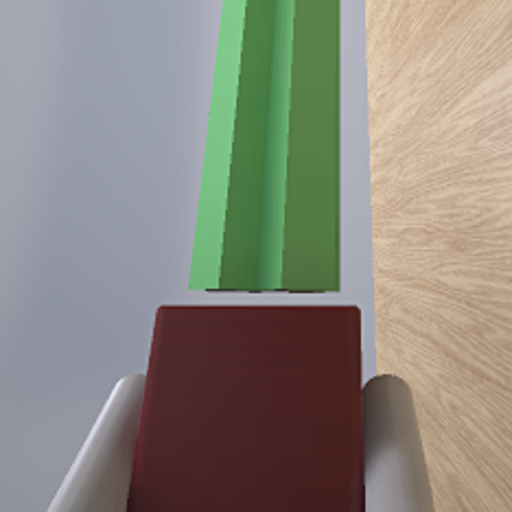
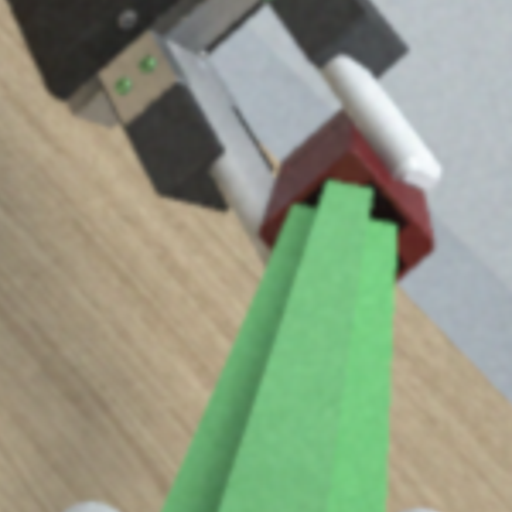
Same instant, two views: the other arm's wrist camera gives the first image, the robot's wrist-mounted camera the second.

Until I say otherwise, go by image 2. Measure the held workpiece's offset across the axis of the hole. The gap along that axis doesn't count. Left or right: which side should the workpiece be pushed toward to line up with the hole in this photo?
right

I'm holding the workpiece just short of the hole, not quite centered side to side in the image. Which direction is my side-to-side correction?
Rightward.
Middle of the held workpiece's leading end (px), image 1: [266, 291]

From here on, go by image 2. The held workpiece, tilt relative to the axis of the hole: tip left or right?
Right

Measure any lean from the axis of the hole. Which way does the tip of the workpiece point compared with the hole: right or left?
Right
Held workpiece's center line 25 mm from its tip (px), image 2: [329, 287]
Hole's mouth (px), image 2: [346, 239]
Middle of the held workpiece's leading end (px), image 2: [340, 237]
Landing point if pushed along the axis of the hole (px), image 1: [265, 311]
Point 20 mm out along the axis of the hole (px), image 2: [344, 283]
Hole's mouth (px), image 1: [267, 312]
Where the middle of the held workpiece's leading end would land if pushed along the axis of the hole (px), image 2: [341, 232]
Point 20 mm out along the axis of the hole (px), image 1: [275, 175]

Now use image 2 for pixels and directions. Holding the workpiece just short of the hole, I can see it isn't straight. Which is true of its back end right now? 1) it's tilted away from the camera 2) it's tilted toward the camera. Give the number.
2

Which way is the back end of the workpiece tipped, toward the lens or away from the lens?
Toward the lens
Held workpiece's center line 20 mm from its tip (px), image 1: [274, 154]

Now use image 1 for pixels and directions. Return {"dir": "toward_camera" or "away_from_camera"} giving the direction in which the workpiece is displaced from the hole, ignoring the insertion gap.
{"dir": "toward_camera"}

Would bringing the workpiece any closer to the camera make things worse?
Yes
